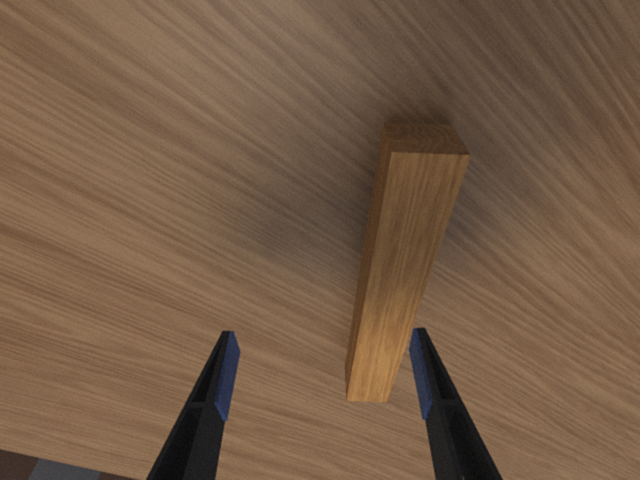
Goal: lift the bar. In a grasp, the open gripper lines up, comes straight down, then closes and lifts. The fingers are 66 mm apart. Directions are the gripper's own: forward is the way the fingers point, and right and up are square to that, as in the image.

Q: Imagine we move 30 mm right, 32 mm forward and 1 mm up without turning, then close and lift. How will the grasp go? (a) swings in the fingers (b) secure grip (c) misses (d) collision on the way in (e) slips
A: b

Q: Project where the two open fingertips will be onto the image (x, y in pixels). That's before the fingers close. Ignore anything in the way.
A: [316, 275] and [466, 272]

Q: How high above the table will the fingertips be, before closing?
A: 13 mm

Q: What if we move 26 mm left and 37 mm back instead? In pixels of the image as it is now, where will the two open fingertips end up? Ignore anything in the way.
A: [133, 446] and [347, 445]

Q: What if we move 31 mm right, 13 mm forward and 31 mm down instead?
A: [322, 353] and [466, 351]
